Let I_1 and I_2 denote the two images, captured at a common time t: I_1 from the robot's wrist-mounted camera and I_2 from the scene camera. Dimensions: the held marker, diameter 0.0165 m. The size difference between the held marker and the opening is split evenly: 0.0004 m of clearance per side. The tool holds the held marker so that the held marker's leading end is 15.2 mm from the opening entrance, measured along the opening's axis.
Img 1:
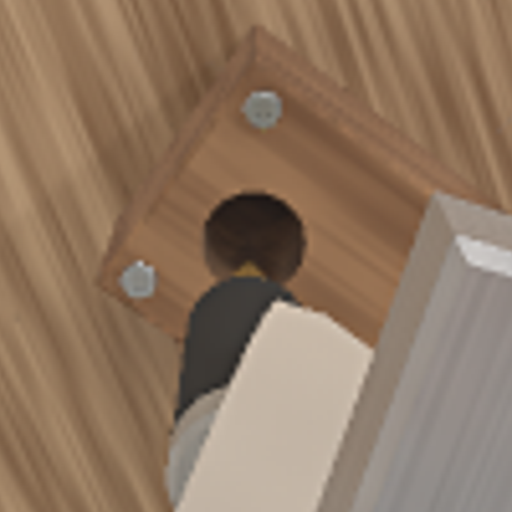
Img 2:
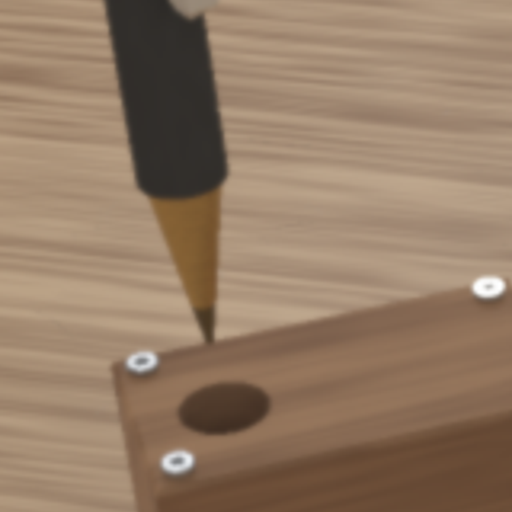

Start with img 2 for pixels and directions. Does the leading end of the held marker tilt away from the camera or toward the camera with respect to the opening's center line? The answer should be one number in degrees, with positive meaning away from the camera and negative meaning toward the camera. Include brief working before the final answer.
If it were straight, the held marker would be seen about 57° from end-on
It's seen about 58° from end-on
Its back end leans 58 - 57 = 1° away from the camera, so its leading end points toward the camera
Answer: -1
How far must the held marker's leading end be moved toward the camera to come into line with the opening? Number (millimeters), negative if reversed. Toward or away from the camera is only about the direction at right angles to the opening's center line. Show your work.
Img 2: leading end at (209, 341), opening at (224, 408)
Img 1: leading end at (248, 267), opening at (253, 243)
Let g be the gap along the axis, d the offset away from img 2's camera, and s the offset to the right in img 2
s ≈ -0.7 mm
In img 2 it looks 12.4 mm out along the axis: 0.83 g + 0.56 d = 12.4
In img 1 it looks 3.6 mm out along the axis: 0.26 g - 0.72 d + 0.64 s = 3.6
Solving: g = 15.1 mm, d = -0.2 mm
Answer: -0.2
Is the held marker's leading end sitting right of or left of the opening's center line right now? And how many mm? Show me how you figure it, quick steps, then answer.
Leading end at (209, 341), opening at (224, 408)
Gap along the axis ≈ 15.2 mm
Pushed straight in, it lands at (220, 409)
Its miss has a component of 3.9 px left
Scale that way ≈ 5.46 px/mm
Offset = 3.9 / 5.46 = 0.7 mm
Answer: 0.7 mm left
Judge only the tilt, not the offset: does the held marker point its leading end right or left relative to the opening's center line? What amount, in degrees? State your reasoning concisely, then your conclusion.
Leading end at (209, 341)
50 mm back along its center line: (169, 100)
If it were straight, that would be at (171, 101)
The difference has a component of 1.5 px left
At about 5.84 px/mm, that's 1.5 / 5.84 = 0.3 mm
Its back end leans asin(0.3 / 50) = 0° that way
Answer: 0 degrees
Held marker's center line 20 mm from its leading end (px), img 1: (247, 303)
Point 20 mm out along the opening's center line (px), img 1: (253, 277)
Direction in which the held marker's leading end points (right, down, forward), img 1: [0.00, -0.38, 0.93]
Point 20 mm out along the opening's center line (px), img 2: (210, 317)
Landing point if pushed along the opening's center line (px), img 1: (249, 242)
